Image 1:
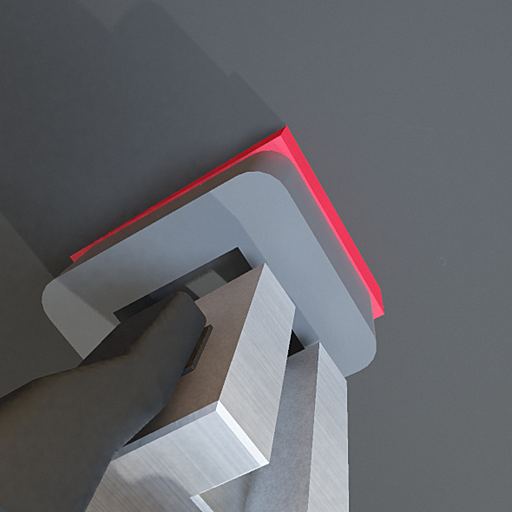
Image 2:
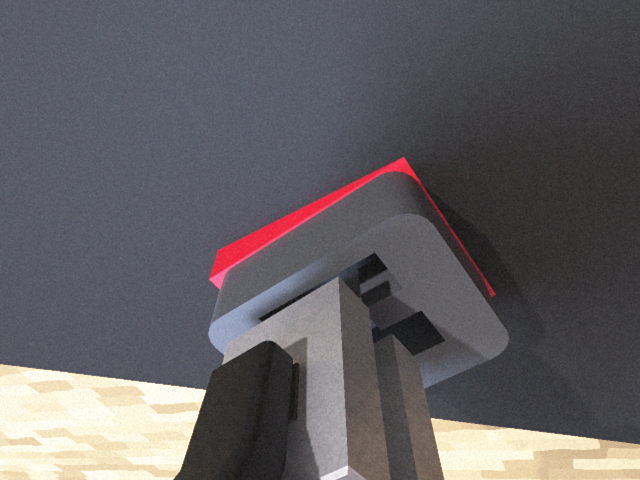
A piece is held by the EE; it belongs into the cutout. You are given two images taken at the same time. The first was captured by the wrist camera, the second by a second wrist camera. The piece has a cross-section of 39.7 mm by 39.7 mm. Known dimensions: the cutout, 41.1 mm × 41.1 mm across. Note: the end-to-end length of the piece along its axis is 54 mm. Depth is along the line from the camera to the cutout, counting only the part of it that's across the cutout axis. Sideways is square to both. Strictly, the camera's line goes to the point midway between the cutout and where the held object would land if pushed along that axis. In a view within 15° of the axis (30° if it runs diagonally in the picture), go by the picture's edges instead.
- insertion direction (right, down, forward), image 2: [0.00, -0.55, 0.84]
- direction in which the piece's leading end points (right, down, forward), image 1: [0.05, -0.38, 0.92]
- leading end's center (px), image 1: (244, 355)
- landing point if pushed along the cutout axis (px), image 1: (248, 340)
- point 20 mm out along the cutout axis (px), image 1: (197, 383)
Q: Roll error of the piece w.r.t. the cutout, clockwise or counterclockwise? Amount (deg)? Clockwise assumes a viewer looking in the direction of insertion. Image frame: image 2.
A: counterclockwise, 1.7°
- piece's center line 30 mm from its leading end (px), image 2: (324, 442)
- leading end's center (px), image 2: (323, 349)
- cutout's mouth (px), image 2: (353, 329)
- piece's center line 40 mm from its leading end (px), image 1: (208, 471)
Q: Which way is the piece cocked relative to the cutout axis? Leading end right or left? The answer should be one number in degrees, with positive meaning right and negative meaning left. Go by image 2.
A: 0.0
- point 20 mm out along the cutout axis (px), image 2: (358, 382)
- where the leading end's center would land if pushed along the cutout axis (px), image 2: (323, 332)
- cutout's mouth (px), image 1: (215, 339)
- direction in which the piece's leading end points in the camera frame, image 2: [0.00, -0.55, 0.84]
